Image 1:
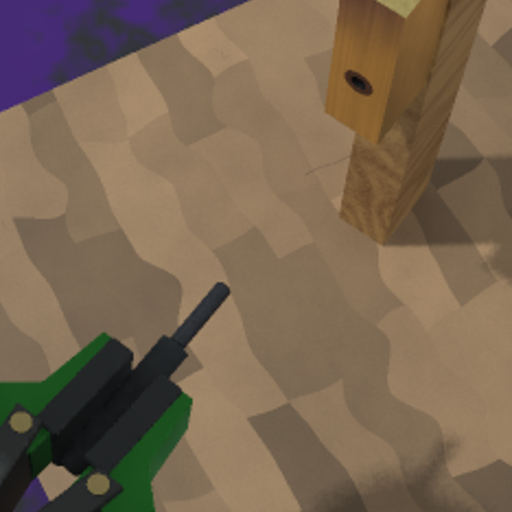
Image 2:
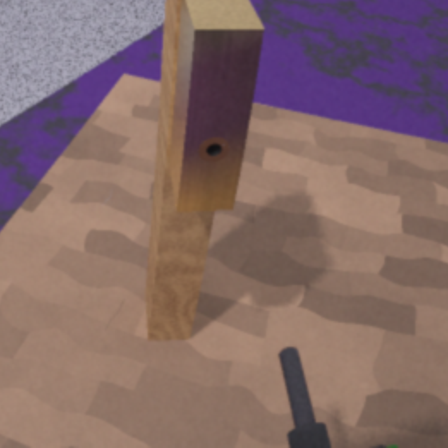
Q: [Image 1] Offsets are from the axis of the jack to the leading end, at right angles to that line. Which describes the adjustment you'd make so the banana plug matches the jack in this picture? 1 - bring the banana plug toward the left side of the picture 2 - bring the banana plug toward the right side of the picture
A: 1
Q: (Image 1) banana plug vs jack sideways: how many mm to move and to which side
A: 6 mm, left
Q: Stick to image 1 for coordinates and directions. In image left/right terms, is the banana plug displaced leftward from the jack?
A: No
